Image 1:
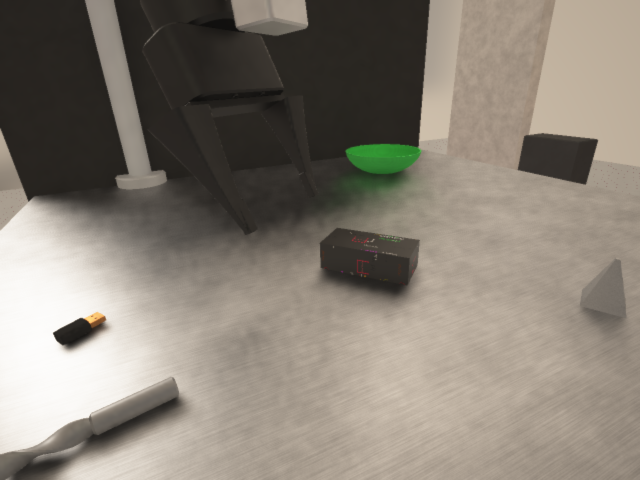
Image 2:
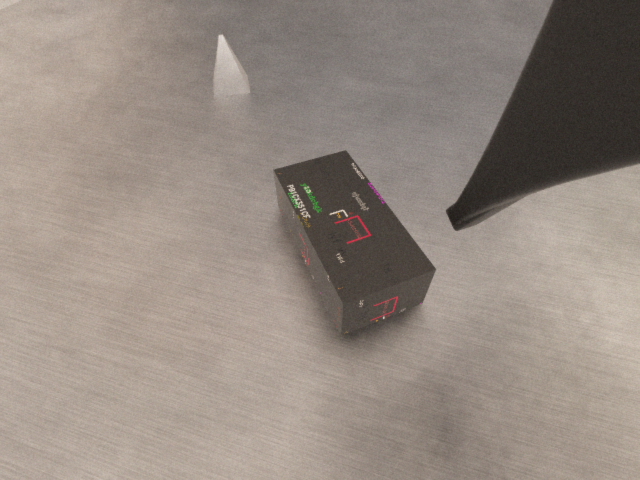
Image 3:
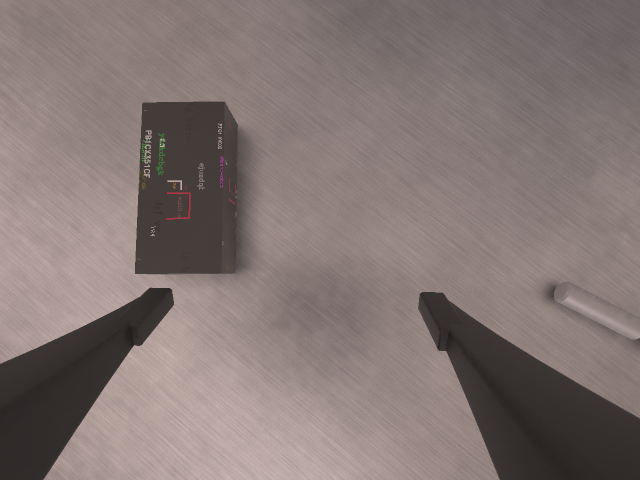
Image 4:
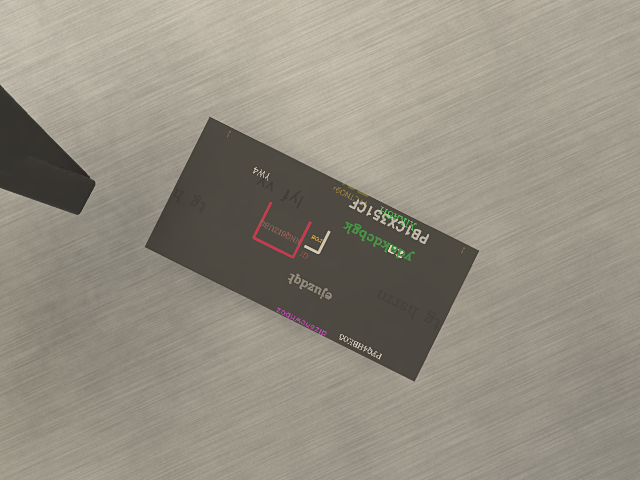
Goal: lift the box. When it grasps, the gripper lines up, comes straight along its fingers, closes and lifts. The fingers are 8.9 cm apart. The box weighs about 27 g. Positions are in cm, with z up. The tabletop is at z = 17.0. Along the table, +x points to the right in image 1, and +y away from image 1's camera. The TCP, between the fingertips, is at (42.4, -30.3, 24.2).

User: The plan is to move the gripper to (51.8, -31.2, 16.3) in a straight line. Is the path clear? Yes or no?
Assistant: No
